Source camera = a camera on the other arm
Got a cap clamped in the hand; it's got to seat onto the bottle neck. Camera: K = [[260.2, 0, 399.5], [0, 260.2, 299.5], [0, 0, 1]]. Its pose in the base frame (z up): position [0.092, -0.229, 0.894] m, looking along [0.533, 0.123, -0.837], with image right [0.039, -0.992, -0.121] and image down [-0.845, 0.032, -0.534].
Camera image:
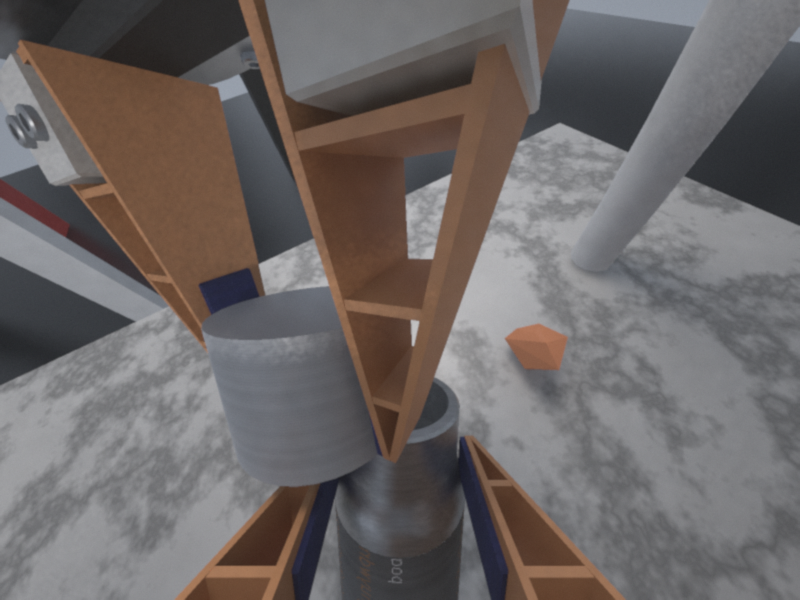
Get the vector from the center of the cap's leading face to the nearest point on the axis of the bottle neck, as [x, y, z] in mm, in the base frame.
[8.6, -17.9, -10.1]
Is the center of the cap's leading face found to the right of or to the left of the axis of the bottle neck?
left
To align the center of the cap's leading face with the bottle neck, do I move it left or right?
right
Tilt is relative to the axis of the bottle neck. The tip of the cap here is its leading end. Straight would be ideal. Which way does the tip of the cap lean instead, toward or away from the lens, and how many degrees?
Away from the lens, 2°
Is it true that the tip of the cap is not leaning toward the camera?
Yes
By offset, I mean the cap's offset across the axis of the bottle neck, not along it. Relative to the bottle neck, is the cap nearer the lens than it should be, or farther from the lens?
Nearer
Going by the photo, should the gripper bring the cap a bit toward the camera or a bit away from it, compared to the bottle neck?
A bit away from the camera, 8 mm.
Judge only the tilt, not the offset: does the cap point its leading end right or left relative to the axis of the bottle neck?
right
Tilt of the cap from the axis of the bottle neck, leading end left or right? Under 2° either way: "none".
right
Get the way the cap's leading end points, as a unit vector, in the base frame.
[-0.67, 0.00, -0.74]
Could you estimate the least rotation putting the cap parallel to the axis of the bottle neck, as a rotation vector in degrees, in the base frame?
[2, 3, -2]
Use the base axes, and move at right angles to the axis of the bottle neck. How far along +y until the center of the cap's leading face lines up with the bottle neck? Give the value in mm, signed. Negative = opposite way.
-18
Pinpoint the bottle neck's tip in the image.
(400, 397)
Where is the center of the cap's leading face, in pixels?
(326, 413)
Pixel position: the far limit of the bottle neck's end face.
(393, 370)
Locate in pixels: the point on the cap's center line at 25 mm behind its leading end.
(312, 323)
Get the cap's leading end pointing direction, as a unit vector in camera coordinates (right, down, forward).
[0.06, 0.96, 0.26]
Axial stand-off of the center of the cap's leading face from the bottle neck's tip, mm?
3 mm
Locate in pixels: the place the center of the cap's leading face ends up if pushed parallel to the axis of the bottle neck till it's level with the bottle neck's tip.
(326, 421)
